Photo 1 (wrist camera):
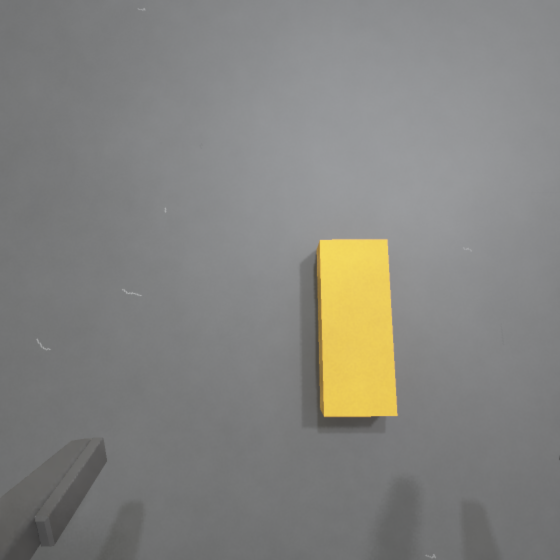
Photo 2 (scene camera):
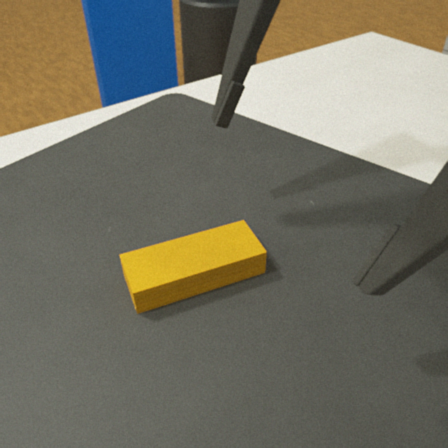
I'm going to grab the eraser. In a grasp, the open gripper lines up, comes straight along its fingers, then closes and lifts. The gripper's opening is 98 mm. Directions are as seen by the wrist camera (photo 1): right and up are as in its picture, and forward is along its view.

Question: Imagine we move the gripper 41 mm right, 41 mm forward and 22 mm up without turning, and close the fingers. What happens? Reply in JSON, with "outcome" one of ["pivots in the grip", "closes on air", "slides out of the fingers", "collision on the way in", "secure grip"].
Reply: {"outcome": "secure grip"}
